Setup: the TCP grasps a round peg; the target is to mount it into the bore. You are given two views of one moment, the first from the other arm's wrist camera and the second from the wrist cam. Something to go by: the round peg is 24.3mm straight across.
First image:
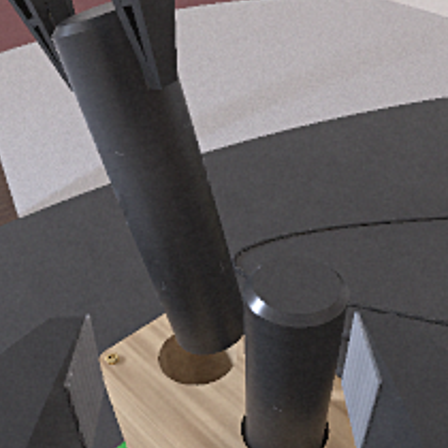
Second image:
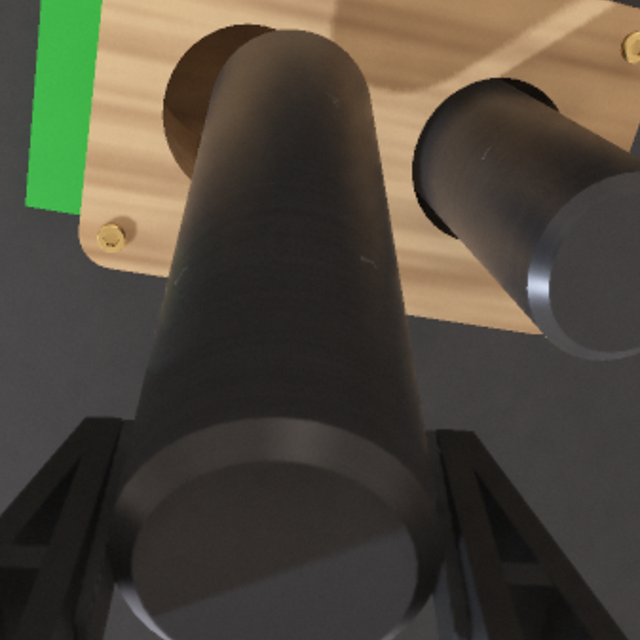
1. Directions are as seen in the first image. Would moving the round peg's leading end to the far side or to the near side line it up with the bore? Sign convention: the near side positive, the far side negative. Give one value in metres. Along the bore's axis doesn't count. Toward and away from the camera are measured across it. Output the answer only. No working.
-0.0014

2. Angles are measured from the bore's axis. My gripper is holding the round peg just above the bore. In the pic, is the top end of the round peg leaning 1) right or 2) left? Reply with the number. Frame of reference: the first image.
2

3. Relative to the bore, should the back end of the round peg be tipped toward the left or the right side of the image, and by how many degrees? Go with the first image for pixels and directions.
Toward the right side, 10 degrees

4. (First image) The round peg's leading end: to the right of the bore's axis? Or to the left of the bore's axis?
Right
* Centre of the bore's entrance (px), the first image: [197, 354]
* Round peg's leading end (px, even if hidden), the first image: [212, 331]
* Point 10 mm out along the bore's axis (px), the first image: [194, 334]
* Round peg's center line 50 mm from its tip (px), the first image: [168, 204]
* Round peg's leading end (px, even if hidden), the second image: [291, 111]
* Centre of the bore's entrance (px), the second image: [248, 117]
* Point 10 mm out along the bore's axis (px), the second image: [254, 130]
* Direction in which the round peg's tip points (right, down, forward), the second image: [0.01, -0.62, 0.79]
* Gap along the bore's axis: 0.0123 m
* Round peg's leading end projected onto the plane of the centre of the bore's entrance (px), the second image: [281, 96]
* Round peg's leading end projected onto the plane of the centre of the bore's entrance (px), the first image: [214, 355]
